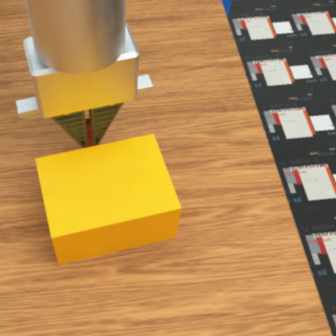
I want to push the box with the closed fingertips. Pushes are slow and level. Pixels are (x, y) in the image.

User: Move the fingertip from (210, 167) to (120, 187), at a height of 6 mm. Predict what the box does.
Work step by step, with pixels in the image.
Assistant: In the image, it goes mostly left.
The center of mass is at (106, 198). Projected to the push's height, it's at (107, 209).
The push's line passes above the center of mass.
Pushing left, above the center of mass, turns it counterclockwise.
Answer: It slides, and turns counterclockwise by about 20° (seen from above).
